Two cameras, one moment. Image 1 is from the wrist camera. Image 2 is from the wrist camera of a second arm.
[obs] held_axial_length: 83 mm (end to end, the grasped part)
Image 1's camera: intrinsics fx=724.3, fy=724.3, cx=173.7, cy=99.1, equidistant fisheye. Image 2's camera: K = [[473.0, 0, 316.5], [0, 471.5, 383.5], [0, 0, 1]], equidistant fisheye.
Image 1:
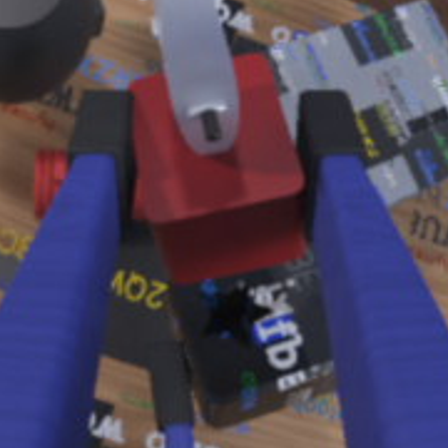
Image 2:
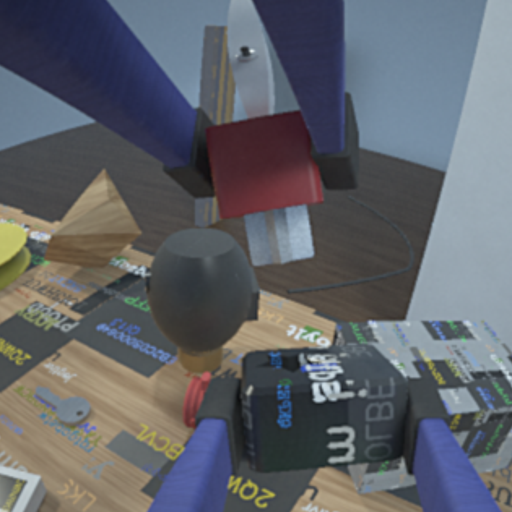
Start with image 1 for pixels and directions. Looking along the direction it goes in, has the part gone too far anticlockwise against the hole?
No

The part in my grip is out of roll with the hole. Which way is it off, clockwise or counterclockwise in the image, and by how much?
Clockwise, by 9°.

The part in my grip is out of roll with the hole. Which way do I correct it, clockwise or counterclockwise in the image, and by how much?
Counterclockwise, by 9°.

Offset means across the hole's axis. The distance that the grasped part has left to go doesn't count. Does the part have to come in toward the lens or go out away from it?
in

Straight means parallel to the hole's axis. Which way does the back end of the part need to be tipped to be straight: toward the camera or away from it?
The back end needs to be tipped away from the camera.

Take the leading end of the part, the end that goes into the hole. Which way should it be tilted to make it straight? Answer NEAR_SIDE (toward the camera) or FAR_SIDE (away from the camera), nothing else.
NEAR_SIDE

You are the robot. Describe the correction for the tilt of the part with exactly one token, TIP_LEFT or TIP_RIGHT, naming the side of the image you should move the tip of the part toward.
TIP_LEFT

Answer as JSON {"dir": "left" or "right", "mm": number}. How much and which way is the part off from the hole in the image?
{"dir": "left", "mm": 2.2}

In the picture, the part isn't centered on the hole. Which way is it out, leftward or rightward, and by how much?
Leftward, 2.2 mm
